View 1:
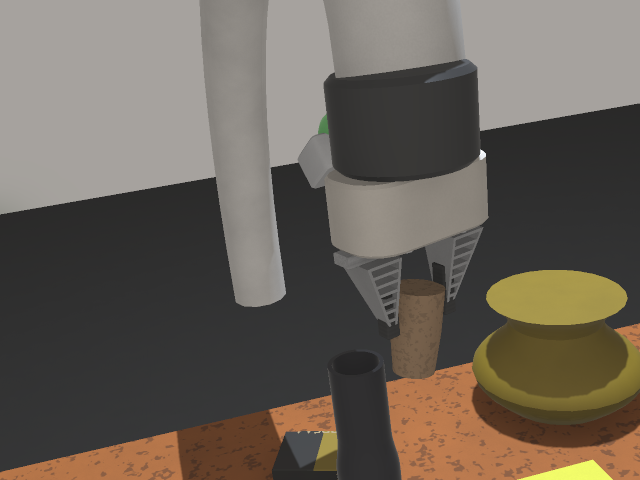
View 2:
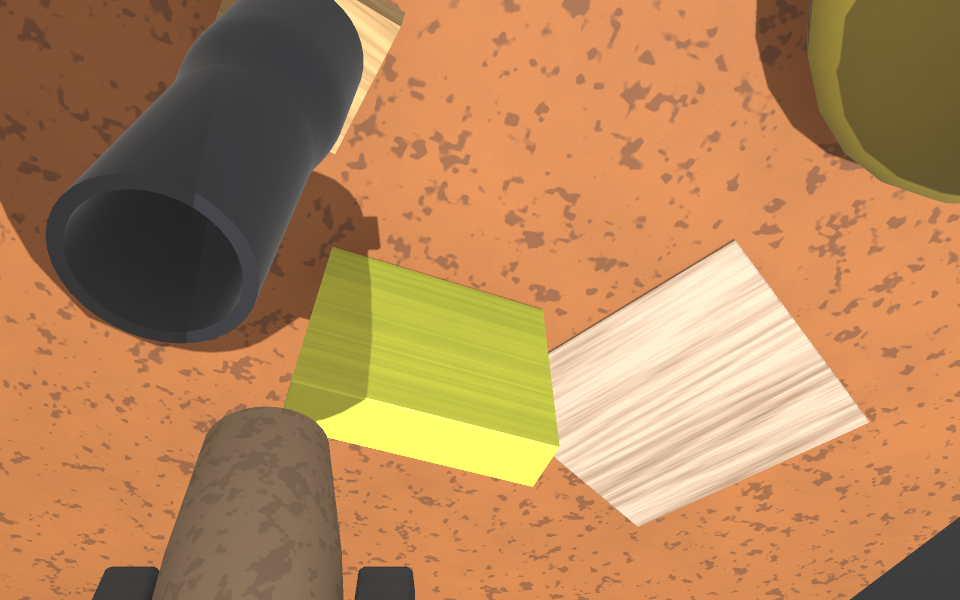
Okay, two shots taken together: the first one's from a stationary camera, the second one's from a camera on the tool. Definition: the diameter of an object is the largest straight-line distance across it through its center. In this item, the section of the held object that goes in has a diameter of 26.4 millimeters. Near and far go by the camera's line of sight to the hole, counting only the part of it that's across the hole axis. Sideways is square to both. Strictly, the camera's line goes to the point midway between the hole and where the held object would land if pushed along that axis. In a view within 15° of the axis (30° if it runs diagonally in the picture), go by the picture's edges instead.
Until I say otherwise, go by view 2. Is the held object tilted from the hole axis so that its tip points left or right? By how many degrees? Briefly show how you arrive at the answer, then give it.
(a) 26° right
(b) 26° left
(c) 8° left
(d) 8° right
Tip at [267, 449]
20 mm back along its center line: [256, 546]
If it were straight, that would be at [236, 548]
The difference has a component of 17.8 px right
At about 6.41 px/mm, that's 17.8 / 6.41 = 2.8 mm
Its tail end leans asin(2.8 / 20) = 8° that way, so its tip points left
=> c
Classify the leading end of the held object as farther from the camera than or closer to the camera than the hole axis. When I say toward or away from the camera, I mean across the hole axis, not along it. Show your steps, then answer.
View 2: tip at [267, 449], hole at [155, 266]
View 1: tip at [413, 370], hole at [355, 362]
Let g be the gap along the axis, d the offset away from view 2's camera, and s the offset to the right in view 2
s ≈ 28.2 mm
In view 2 it looks 18.8 mm out along the axis: 0.67 g + 0.73 d - 0.13 s = 18.8
In view 1 it looks -7.2 mm out along the axis: 0.88 g - 0.48 d + 0.03 s = -7.2
Solving: g = 5.1 mm, d = 26.1 mm
=> farther
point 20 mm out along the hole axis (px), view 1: [351, 330]
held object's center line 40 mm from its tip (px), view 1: [416, 297]
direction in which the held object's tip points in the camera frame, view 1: [-0.01, 0.97, 0.24]
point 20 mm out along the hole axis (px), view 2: [98, 352]
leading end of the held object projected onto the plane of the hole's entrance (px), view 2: [274, 427]
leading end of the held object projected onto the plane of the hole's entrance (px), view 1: [414, 378]
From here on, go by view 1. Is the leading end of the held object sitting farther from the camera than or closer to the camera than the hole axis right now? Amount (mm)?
closer, 23.2 mm
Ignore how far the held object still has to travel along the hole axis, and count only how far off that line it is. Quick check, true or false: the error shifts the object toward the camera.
True
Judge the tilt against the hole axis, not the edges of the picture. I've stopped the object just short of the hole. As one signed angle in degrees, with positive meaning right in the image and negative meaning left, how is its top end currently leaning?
8°
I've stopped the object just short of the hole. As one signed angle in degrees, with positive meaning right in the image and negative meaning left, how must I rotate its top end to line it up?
-8°
